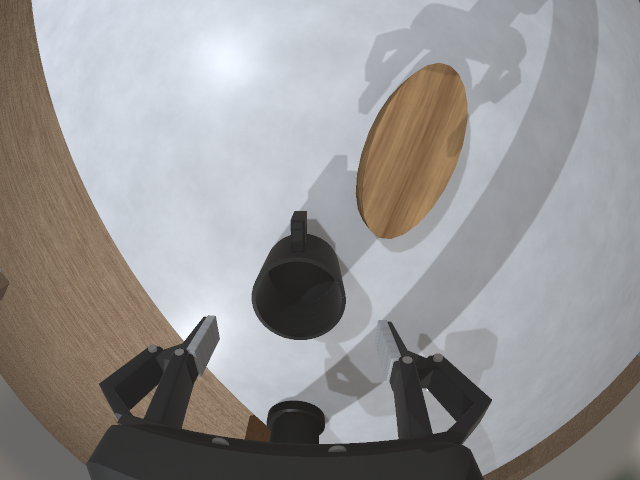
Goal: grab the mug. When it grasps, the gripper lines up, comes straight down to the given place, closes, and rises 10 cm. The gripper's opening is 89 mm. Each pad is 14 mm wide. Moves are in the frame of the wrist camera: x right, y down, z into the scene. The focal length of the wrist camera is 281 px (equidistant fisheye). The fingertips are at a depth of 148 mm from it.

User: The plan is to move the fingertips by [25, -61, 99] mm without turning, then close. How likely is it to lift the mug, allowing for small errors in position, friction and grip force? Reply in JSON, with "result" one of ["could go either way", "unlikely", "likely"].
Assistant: {"result": "likely"}
